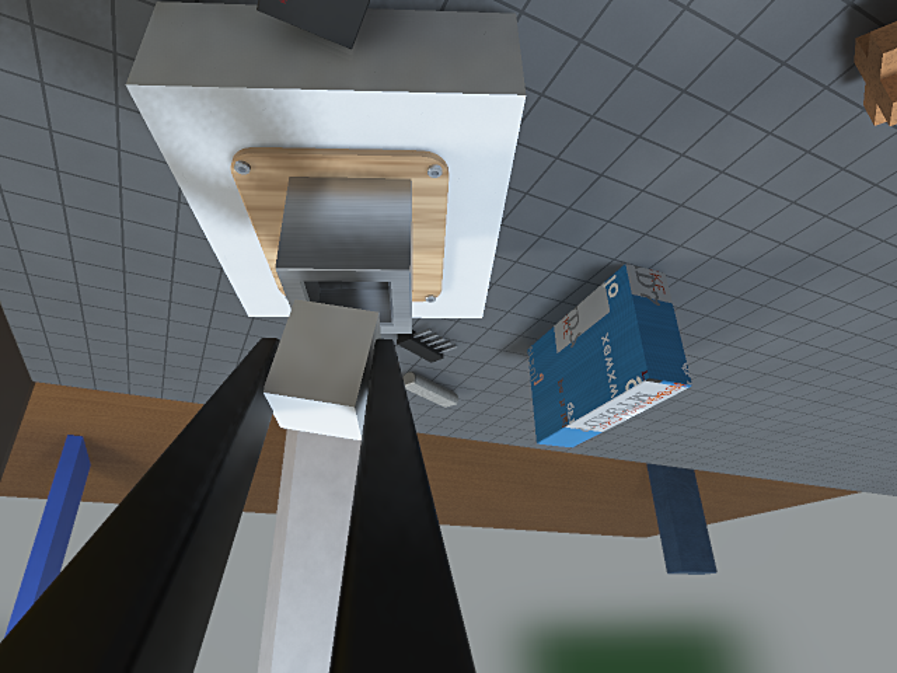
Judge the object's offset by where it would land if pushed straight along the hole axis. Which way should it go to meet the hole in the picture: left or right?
Right
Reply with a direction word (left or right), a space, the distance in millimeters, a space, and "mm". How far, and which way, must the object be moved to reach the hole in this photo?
right 2.5 mm
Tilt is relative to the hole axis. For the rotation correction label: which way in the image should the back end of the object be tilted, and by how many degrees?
Right, 10°
